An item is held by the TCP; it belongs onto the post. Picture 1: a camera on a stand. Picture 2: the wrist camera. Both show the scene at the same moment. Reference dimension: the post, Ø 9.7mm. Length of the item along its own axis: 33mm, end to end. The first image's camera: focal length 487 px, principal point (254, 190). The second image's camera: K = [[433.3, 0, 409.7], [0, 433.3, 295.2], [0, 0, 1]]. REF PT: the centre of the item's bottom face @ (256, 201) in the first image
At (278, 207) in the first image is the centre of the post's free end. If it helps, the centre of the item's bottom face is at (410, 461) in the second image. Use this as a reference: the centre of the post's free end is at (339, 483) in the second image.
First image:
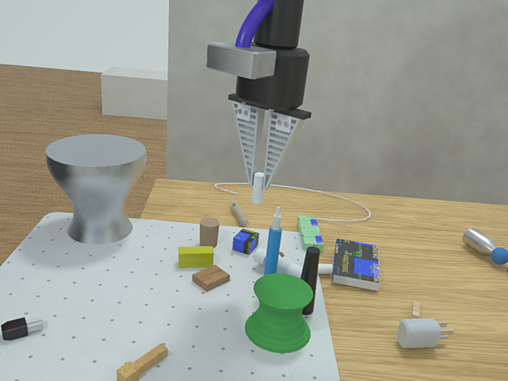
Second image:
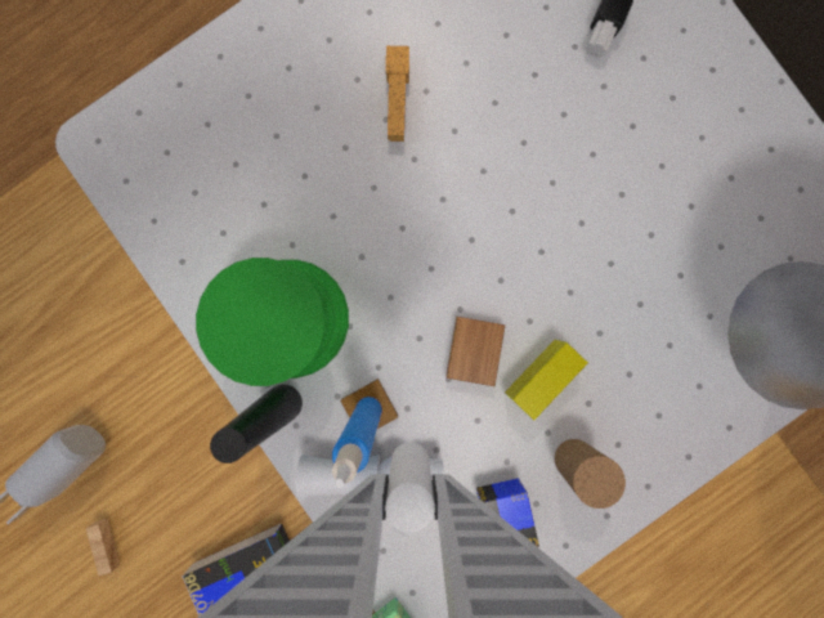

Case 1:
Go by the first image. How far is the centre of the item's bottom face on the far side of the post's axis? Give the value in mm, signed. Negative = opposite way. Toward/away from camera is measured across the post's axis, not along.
6
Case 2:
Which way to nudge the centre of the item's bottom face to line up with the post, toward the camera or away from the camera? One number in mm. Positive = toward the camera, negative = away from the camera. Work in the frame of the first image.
6
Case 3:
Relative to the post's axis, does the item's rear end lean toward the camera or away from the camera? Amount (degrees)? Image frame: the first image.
Away, 1°
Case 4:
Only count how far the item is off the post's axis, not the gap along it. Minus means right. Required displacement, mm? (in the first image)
-25 mm
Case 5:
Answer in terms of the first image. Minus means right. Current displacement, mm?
25 mm
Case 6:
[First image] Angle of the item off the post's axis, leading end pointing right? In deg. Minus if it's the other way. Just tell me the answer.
0
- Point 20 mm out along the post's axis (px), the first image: (280, 190)
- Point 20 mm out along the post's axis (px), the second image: (328, 511)
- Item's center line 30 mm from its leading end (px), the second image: (410, 502)
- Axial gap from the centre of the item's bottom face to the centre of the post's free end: 1 mm
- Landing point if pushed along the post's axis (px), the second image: (410, 459)
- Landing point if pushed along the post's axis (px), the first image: (256, 202)
